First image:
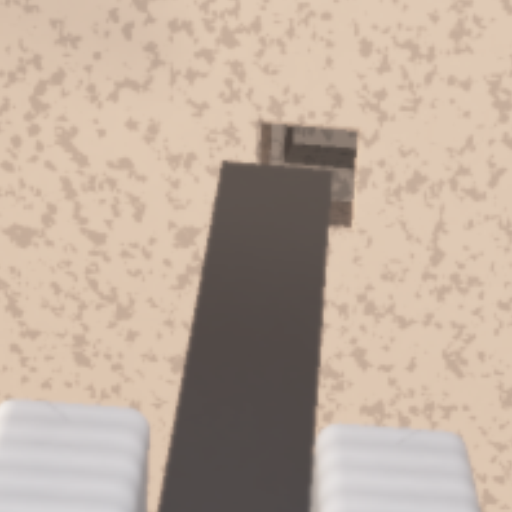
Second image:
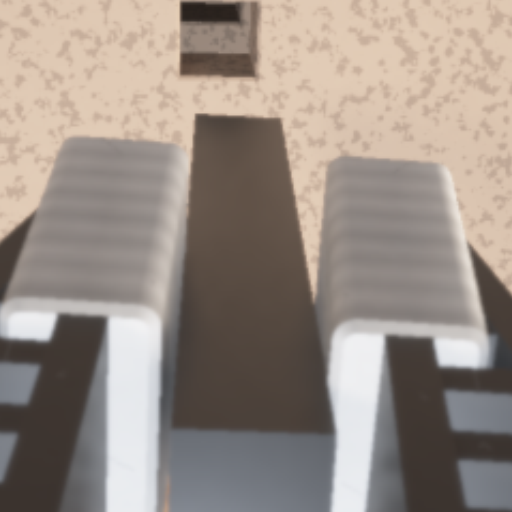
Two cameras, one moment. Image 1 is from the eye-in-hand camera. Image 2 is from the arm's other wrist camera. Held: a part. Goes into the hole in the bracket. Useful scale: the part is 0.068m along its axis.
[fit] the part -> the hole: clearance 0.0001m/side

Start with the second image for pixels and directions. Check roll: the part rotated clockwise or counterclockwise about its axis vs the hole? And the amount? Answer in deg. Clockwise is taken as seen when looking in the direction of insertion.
2° clockwise
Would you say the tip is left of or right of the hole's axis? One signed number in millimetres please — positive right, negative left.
-0.8
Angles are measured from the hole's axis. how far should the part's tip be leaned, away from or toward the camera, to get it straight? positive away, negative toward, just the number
-9°
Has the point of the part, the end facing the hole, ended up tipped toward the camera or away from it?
Away from it
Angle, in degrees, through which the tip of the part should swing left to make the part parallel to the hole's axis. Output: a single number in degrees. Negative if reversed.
2
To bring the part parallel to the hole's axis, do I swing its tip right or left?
left
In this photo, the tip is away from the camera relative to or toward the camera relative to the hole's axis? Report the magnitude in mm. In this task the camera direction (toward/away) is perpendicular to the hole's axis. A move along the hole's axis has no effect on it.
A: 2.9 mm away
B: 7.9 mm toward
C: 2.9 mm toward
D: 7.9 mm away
A
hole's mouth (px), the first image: (306, 176)
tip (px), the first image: (274, 218)
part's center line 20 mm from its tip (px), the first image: (256, 361)
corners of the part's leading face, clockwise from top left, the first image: (221, 160), (332, 170), (324, 273), (217, 264)
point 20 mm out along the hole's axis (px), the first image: (276, 249)
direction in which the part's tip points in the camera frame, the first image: [0.01, -0.63, 0.78]
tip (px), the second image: (236, 158)
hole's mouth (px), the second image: (218, 39)
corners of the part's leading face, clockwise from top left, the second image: (194, 113), (281, 118), (276, 202), (192, 197)
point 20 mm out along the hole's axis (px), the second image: (235, 110)
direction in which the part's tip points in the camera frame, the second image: [-0.09, -0.38, 0.92]
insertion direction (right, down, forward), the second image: [-0.16, -0.50, 0.85]
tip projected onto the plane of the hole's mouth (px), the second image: (217, 70)
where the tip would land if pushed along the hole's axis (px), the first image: (309, 136)
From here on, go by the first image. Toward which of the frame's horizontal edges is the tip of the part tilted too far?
Toward the top edge
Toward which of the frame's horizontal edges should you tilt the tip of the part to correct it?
Toward the bottom edge
